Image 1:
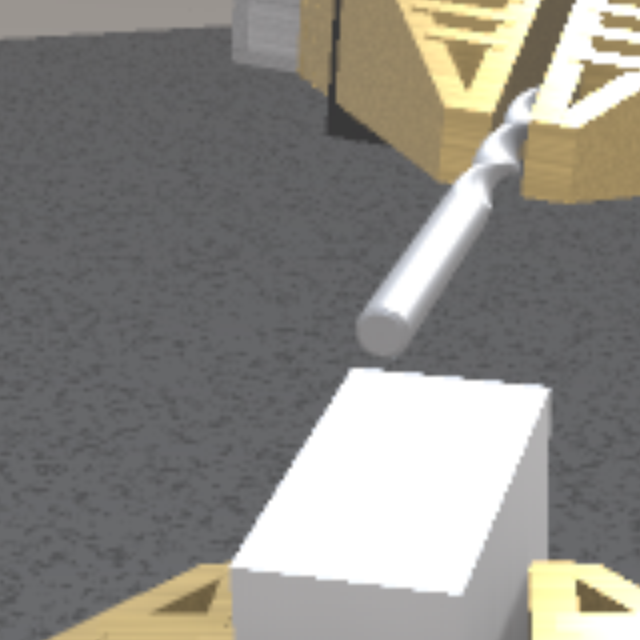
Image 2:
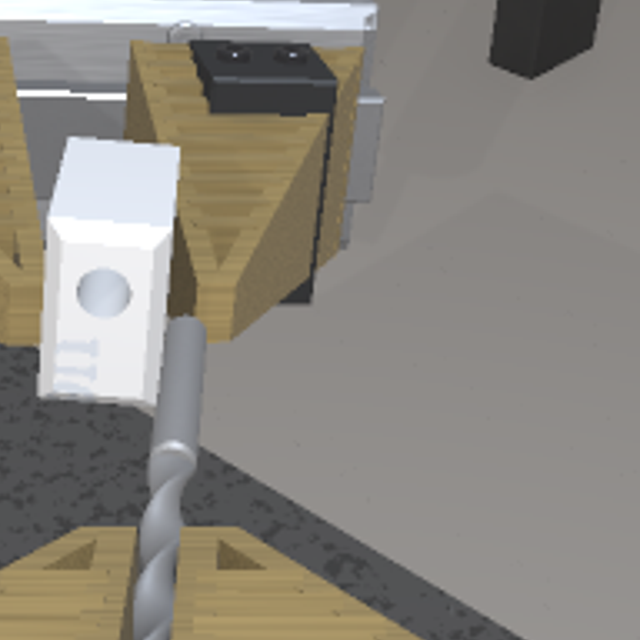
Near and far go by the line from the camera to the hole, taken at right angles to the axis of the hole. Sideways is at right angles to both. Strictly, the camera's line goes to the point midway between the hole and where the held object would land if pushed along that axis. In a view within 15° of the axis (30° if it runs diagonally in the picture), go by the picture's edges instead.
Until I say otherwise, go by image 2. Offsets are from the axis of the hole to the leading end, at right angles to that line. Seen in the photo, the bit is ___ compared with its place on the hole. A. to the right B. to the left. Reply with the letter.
A
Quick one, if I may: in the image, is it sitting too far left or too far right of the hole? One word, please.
right
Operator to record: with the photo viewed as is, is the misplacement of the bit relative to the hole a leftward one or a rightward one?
Rightward
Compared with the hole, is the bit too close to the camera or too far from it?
Too close
